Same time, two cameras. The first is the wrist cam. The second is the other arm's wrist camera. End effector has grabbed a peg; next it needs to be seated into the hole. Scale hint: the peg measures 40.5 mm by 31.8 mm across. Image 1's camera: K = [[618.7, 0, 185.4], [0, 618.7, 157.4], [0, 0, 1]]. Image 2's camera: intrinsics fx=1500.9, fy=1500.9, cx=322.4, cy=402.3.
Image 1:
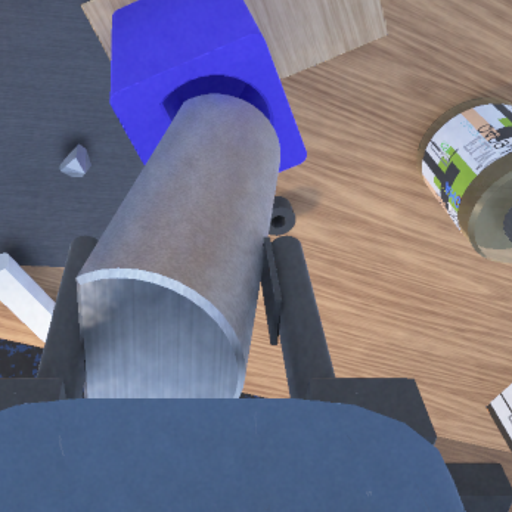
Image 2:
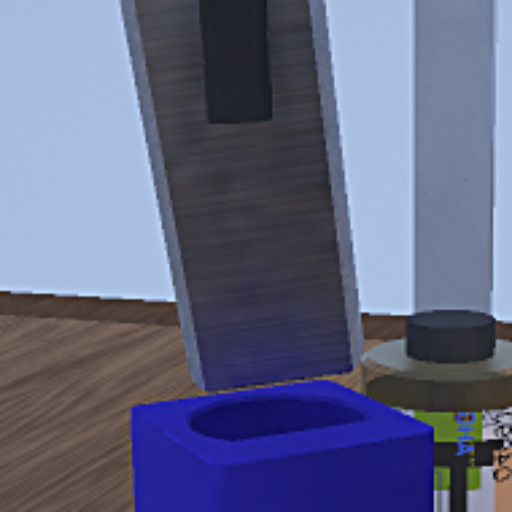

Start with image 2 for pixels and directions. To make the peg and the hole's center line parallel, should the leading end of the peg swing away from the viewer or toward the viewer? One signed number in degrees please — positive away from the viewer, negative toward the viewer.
-17
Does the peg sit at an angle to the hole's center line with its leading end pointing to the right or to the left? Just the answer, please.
Right
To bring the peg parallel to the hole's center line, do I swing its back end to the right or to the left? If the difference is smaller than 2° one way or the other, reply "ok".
Right
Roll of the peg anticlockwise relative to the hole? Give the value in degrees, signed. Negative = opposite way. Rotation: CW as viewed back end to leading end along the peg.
-24
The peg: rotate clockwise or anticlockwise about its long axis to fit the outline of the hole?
Anticlockwise
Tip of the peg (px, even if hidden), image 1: (218, 151)
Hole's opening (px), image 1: (212, 130)
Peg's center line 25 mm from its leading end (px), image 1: (205, 186)
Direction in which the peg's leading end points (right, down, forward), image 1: [0.20, -0.41, 0.89]
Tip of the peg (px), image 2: (276, 359)
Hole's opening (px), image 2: (277, 417)
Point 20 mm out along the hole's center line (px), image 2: (276, 333)
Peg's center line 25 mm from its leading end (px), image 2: (262, 262)
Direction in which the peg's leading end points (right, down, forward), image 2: [0.11, 0.84, 0.54]
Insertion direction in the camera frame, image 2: [0.01, 0.97, 0.26]
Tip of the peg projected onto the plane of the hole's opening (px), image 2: (278, 417)
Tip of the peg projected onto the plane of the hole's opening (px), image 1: (213, 130)
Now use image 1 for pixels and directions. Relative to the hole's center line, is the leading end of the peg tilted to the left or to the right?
Right
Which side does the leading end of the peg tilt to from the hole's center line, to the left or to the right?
Right
